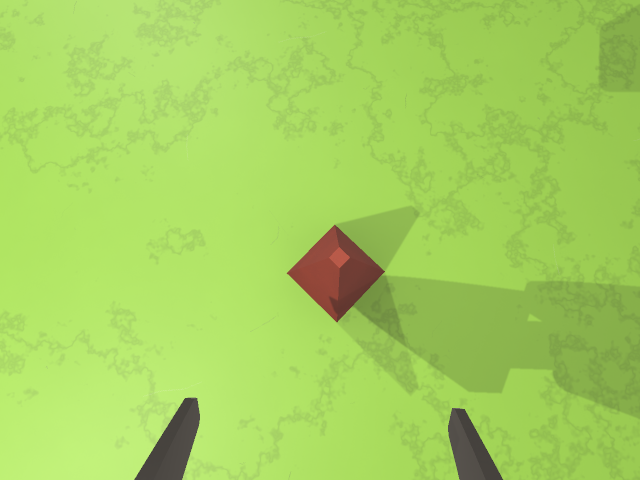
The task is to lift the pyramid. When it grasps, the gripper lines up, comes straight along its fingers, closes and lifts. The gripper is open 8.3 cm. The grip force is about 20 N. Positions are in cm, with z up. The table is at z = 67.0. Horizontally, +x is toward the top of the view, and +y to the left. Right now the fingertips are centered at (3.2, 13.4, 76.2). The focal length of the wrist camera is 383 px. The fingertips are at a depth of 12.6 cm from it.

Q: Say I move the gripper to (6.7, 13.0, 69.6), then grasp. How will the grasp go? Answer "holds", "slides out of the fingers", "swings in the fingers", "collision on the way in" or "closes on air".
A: slides out of the fingers
